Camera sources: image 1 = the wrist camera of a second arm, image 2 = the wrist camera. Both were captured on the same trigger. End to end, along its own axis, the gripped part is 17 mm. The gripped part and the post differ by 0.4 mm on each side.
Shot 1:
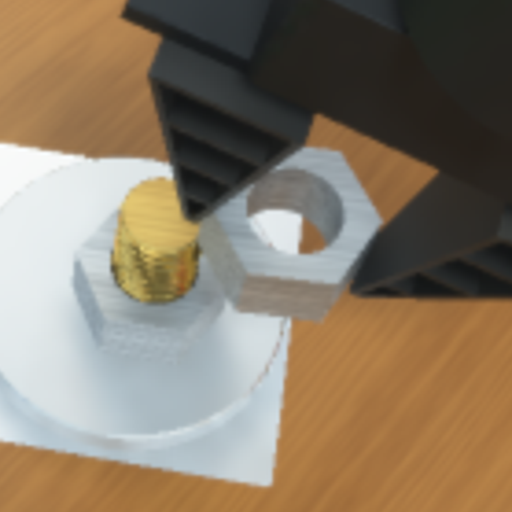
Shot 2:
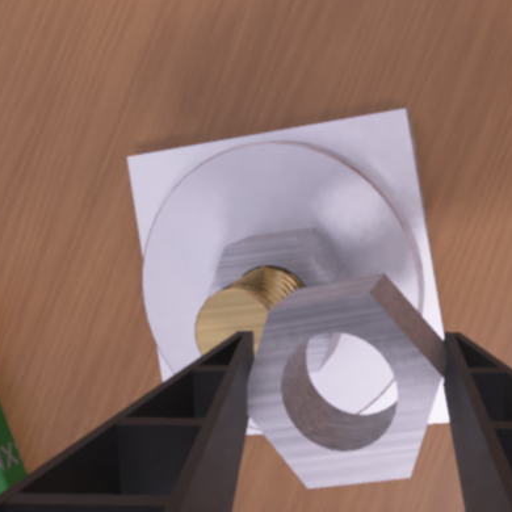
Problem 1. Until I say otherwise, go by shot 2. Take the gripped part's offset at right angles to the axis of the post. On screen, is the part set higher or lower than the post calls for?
lower
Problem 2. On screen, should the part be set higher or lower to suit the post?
higher
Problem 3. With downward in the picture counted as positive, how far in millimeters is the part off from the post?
+2.3 mm
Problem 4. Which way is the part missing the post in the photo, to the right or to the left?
It's missing it to the right.
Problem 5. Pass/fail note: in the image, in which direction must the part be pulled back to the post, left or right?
Left
